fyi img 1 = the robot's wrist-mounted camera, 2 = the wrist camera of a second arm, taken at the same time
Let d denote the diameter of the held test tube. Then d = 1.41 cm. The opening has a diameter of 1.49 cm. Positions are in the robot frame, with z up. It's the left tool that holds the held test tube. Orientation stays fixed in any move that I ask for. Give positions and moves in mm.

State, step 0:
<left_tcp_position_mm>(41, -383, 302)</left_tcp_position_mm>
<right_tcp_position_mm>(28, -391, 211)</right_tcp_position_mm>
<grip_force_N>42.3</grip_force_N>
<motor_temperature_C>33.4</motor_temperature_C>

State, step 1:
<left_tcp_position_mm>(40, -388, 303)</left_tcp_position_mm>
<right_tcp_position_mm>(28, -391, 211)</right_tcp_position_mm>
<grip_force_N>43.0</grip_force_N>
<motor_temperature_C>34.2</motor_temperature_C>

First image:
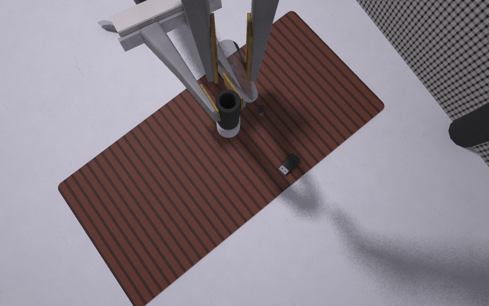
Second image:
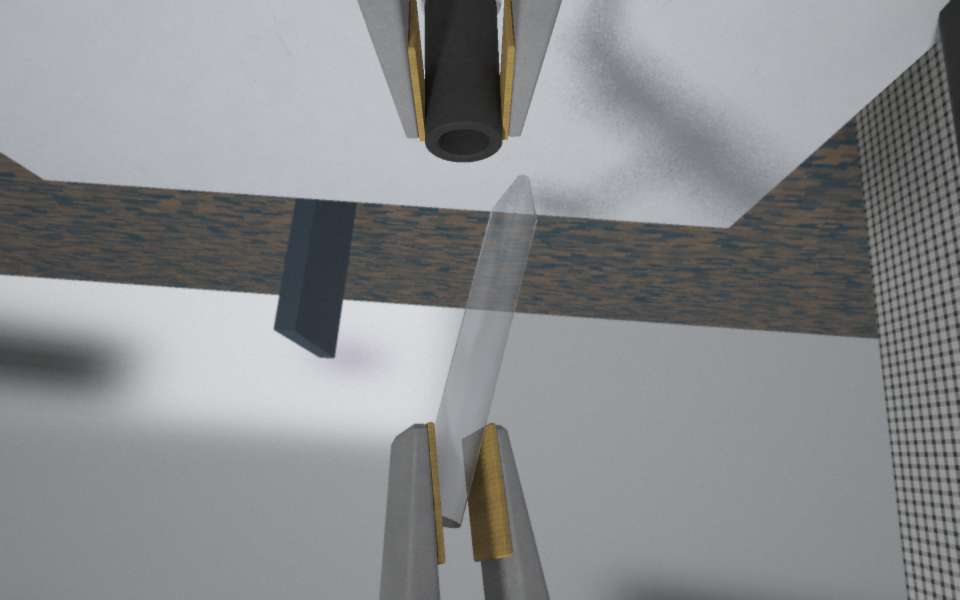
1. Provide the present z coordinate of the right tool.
211 mm

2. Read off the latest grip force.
43.0 N

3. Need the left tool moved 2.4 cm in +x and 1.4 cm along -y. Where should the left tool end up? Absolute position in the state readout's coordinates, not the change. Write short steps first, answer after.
Now at (40, -388, 303)
Move by (24, -14, 0)
x: 40 + 24 = 64
y: -388 - 14 = -402
z: 303 + 0 = 303
Answer: (64, -402, 303)
